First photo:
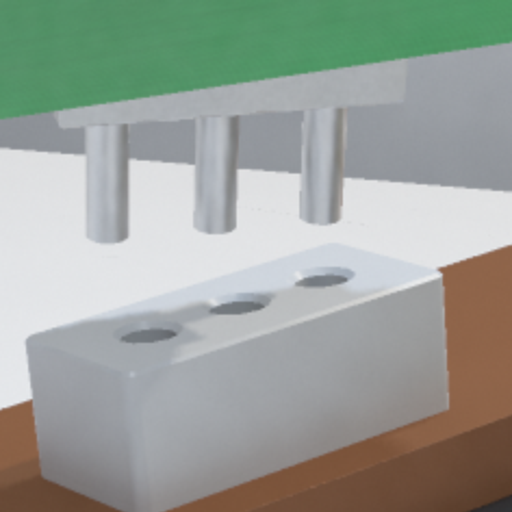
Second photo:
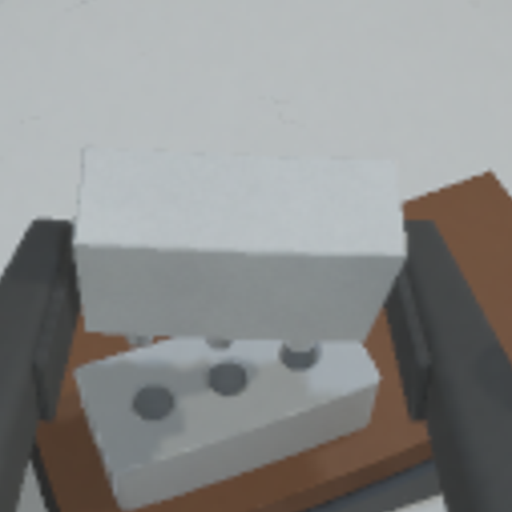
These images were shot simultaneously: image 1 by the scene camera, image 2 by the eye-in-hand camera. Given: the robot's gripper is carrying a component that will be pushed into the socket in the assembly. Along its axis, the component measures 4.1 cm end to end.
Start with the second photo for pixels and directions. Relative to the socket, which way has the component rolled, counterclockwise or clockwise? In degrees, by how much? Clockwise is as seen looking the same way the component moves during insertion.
22° clockwise
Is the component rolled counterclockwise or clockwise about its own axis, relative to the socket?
Clockwise
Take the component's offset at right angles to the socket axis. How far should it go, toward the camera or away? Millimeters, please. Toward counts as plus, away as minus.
+2.3 mm
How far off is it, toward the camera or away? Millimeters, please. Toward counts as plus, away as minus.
-2.3 mm
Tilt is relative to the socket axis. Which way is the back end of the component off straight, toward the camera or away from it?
Toward the camera, by 10°.
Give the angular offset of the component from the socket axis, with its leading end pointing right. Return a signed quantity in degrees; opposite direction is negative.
-4
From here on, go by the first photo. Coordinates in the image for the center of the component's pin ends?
(214, 225)
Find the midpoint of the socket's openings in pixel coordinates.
(236, 303)
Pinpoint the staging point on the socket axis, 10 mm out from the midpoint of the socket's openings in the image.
(228, 213)
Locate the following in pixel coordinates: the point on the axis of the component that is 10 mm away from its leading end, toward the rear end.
(217, 137)
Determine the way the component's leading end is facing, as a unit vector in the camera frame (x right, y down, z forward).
[-0.03, 0.81, 0.59]
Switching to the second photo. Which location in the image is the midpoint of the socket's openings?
(227, 376)
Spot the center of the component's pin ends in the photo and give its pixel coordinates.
(219, 336)
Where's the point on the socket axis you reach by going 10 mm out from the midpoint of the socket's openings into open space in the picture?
(226, 343)
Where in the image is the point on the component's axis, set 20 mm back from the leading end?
(228, 280)
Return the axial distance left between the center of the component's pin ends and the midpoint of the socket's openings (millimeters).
8.3
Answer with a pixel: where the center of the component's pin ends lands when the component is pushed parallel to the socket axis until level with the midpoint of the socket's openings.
(220, 363)
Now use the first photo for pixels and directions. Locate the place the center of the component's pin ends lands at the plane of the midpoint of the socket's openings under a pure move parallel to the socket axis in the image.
(221, 299)
